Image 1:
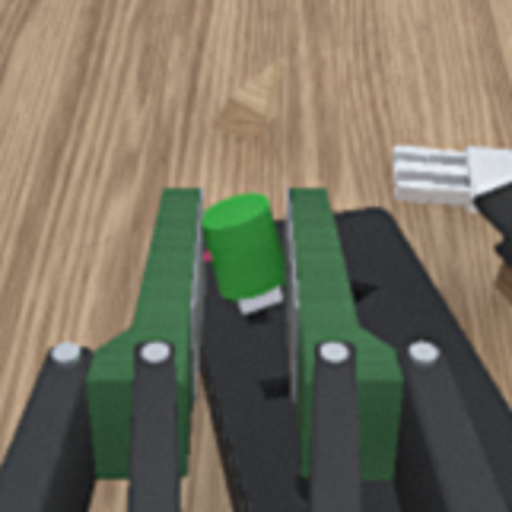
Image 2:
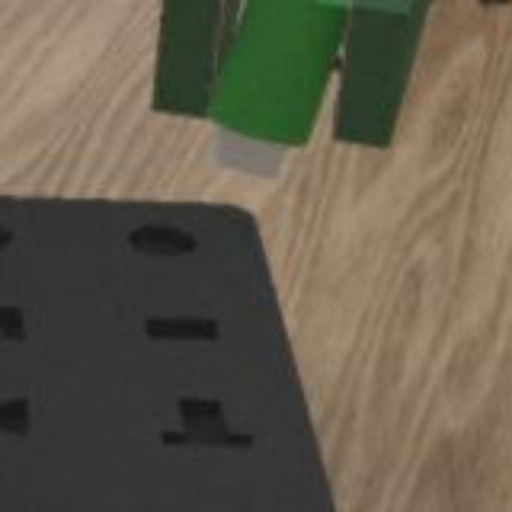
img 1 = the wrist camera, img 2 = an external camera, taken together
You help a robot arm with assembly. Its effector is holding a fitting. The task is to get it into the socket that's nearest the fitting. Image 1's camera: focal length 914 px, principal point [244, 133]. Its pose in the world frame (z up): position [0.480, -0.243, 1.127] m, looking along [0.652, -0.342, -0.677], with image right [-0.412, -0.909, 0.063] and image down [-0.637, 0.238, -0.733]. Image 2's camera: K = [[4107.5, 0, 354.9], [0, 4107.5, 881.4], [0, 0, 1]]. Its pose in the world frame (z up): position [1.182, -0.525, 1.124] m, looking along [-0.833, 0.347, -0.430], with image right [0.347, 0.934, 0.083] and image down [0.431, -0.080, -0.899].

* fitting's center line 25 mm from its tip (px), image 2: [295, 19]
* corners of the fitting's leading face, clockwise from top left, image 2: [210, 151], [268, 166], [274, 180], [215, 165]
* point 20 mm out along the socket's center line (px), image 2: [193, 215]
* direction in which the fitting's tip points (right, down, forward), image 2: [-0.33, 0.81, 0.48]
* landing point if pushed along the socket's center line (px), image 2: [224, 335]
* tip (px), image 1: [260, 299]
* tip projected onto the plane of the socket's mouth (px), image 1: [256, 384]
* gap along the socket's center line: 30 mm
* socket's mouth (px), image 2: [182, 328]

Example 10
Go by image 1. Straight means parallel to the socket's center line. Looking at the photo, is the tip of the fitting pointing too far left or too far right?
It's pointing too far right.

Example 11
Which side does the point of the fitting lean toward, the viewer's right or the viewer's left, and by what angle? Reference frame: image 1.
The viewer's right, 12°
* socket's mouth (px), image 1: [283, 386]
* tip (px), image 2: [242, 166]

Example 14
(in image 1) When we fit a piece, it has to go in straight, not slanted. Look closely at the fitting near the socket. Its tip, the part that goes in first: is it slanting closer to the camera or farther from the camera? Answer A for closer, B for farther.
B

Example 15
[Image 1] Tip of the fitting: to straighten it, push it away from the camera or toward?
Toward
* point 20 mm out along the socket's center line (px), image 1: [286, 330]
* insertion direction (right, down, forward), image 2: [-0.11, 0.81, 0.58]
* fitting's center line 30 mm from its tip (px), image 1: [234, 210]

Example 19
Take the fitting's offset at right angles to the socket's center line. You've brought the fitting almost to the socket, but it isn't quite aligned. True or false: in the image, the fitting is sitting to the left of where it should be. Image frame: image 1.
True

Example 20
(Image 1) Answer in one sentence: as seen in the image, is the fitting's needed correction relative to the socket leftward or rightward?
Its needed correction is rightward.
